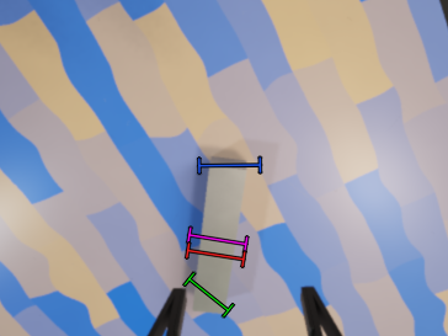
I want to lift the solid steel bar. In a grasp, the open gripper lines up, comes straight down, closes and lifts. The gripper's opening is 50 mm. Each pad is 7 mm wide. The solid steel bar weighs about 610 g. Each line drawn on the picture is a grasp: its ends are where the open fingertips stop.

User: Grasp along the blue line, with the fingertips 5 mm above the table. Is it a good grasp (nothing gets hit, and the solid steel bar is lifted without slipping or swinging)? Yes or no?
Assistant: No
